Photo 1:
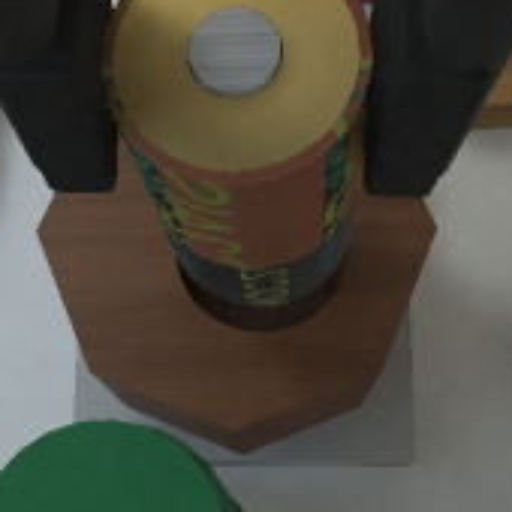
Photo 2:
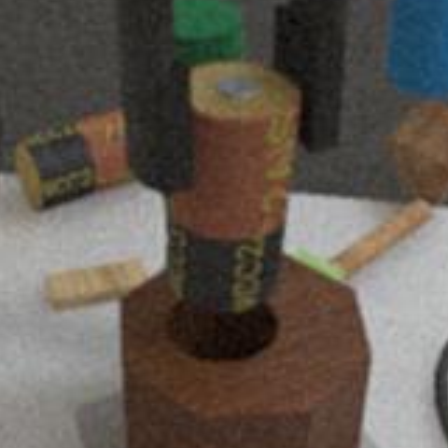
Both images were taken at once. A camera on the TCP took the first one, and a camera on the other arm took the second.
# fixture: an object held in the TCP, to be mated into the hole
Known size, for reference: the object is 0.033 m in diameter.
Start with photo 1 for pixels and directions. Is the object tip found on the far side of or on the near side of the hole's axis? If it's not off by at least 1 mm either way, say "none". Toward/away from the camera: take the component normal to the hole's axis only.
none

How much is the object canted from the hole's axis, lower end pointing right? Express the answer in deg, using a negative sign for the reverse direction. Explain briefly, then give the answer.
Lower end at [260, 217]
50 mm back along its center line: [241, 94]
If it were straight, that would be at [255, 95]
The difference has a component of 14.2 px left
At about 7.67 px/mm, that's 14.2 / 7.67 = 1.9 mm
Its rear end leans asin(1.9 / 50) = 2° that way, so its lower end points right
Answer: 2
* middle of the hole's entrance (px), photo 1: [261, 247]
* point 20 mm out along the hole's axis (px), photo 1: [260, 214]
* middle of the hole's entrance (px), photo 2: [222, 324]
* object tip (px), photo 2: [223, 275]
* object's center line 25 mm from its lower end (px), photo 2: [228, 203]
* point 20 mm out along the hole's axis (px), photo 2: [223, 271]
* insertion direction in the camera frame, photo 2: [-0.08, 0.70, 0.71]
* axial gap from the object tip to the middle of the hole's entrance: 18.6 mm
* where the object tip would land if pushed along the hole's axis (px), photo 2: [222, 324]
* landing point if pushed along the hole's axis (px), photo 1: [261, 247]

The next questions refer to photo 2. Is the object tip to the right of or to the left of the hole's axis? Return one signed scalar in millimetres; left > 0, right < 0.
0.0
